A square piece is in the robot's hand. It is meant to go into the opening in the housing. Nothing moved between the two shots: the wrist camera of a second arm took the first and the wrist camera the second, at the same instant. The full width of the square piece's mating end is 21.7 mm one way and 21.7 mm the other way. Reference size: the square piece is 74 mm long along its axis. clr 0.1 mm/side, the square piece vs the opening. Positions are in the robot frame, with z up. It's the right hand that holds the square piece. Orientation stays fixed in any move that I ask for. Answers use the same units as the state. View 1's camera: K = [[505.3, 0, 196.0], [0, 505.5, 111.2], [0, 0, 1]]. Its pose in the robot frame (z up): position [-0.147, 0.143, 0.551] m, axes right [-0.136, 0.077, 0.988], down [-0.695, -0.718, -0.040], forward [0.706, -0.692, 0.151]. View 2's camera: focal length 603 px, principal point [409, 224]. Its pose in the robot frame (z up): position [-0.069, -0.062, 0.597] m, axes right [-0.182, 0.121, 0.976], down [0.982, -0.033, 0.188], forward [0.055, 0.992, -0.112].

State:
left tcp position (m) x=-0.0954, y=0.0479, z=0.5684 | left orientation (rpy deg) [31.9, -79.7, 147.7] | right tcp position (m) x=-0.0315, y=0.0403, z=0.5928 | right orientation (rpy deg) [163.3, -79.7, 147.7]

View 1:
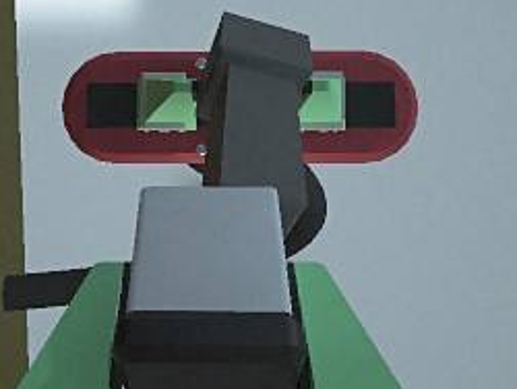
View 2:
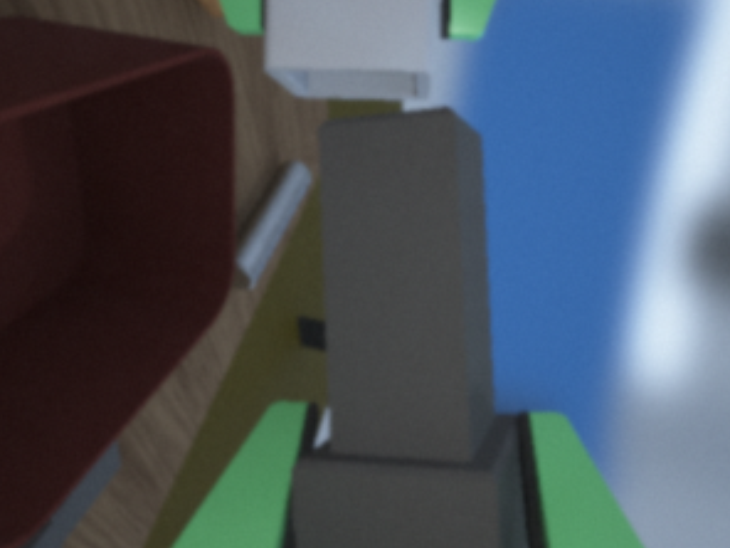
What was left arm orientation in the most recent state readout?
[31.9, -79.7, 147.7]
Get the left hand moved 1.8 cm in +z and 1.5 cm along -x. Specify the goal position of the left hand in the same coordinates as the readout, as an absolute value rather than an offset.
x=-0.1104, y=0.0479, z=0.5864
